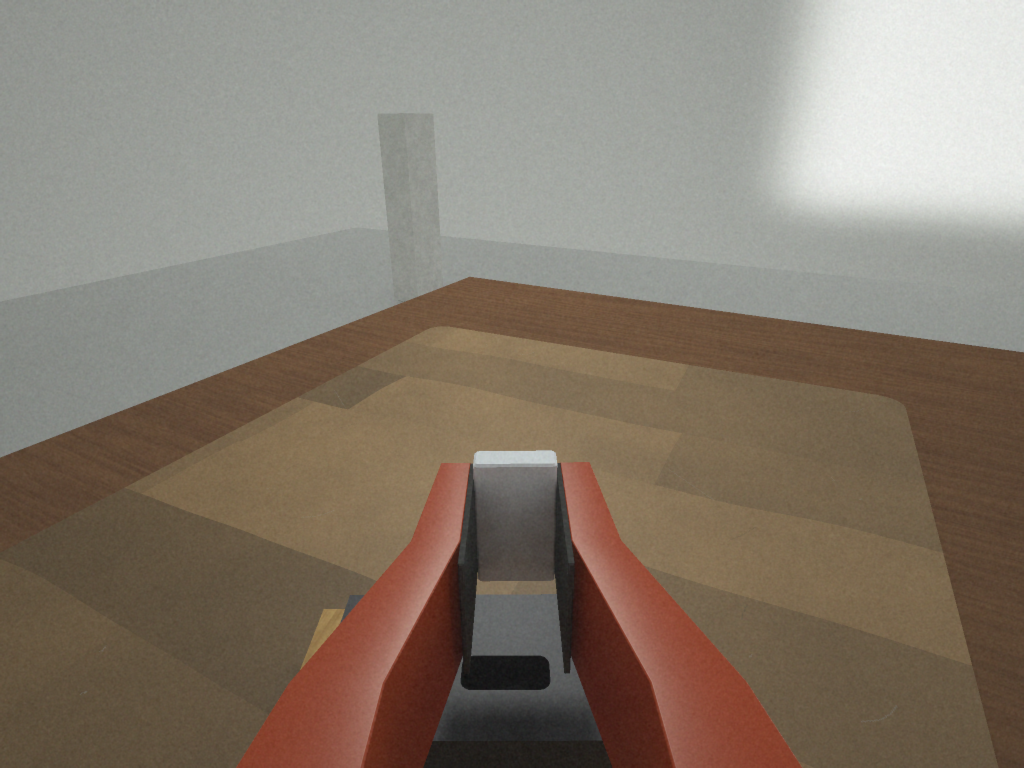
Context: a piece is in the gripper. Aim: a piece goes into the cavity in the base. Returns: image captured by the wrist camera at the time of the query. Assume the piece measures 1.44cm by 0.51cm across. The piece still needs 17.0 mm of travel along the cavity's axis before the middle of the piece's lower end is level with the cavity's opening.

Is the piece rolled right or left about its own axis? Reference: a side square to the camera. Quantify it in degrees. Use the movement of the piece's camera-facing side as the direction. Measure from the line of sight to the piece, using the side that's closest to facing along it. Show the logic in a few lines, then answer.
Across its tip, its midline runs from (480, 573) to (551, 572)
Square to the camera, that would run from (480, 573) to (551, 572)
So it's rolled about 0°
=> 0 deg
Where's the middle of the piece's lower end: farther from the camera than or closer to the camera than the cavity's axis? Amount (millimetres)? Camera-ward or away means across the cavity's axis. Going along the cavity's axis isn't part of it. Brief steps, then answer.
Tip at (516, 573), cavity at (505, 672)
Gap along the axis ≈ 17.0 mm
Pushed straight in, it lands at (516, 638)
Its miss has a component of 33.5 px farther from the camera
Scale that way ≈ 4.26 px/mm
Offset = 33.5 / 4.26 = 7.9 mm
=> Farther, 7.9 mm
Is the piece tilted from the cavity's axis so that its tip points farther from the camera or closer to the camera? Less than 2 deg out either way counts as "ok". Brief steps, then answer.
If it were straight, the piece would be seen about 48° from end-on
It's seen about 48° from end-on
Its top leans 48 - 48 = 0°
=> ok
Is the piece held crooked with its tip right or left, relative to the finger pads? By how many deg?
0 deg
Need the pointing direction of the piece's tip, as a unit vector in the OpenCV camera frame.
[0.01, 0.92, 0.40]
